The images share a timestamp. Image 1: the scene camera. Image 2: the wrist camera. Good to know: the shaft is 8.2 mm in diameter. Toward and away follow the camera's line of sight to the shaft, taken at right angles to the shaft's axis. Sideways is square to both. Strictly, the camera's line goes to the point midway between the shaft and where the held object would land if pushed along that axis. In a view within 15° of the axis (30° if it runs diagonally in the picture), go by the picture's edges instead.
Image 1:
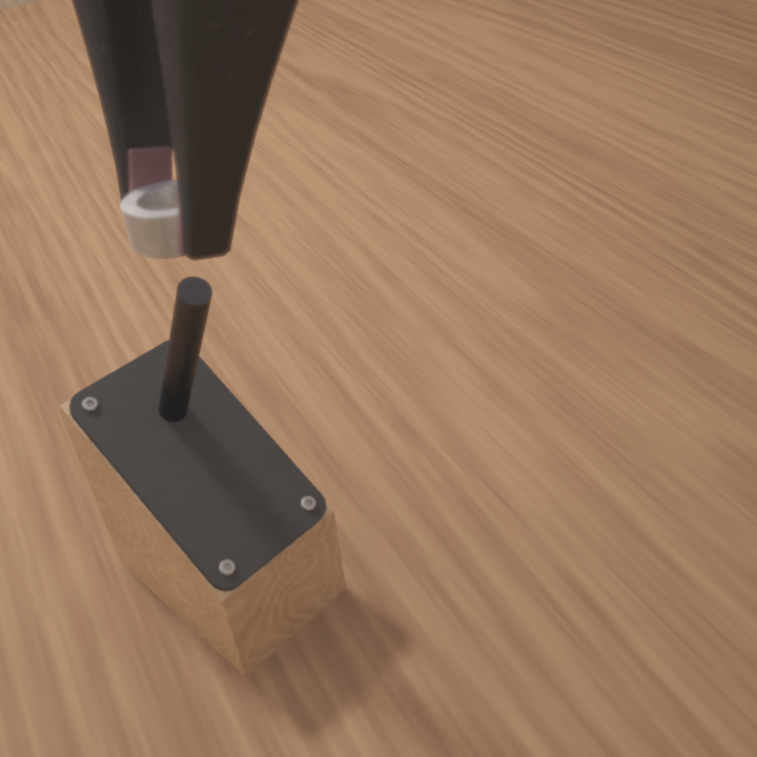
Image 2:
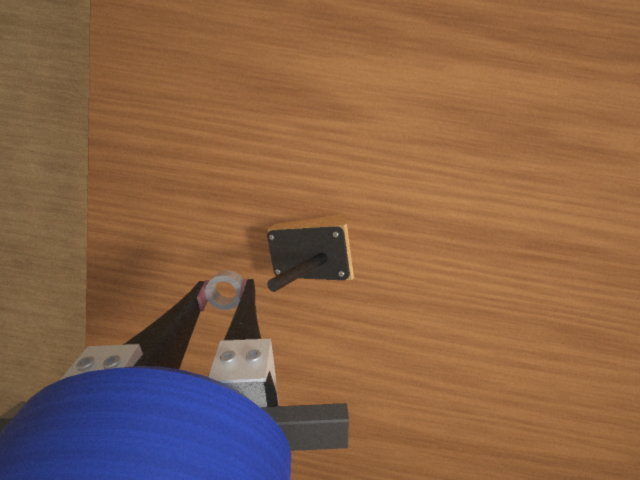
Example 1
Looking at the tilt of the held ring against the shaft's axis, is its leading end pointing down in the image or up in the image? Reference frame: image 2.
Up
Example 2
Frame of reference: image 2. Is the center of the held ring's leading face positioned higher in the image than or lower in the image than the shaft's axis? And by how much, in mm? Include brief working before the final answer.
Leading end at (228, 286), shaft at (272, 285)
Gap along the axis ≈ 30.1 mm
Pushed straight on, it lands at (265, 268)
Its miss has a component of 18.0 px up in the image
Scale that way ≈ 1.65 px/mm
Offset = 18.0 / 1.65 = 10.9 mm
Answer: 10.9 mm higher
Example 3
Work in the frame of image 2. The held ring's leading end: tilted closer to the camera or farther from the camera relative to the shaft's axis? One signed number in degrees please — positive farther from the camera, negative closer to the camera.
29
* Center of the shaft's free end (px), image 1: (194, 290)
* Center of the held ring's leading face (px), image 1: (178, 238)
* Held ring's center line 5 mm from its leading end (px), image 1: (173, 214)
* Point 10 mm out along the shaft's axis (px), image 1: (199, 265)
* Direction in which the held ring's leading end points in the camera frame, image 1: [0.08, 0.83, 0.56]
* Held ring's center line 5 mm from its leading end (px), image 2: (225, 290)
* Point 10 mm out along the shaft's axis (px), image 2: (261, 291)
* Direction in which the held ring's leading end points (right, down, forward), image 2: [-0.03, -0.24, 0.97]
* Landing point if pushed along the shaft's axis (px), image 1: (166, 320)
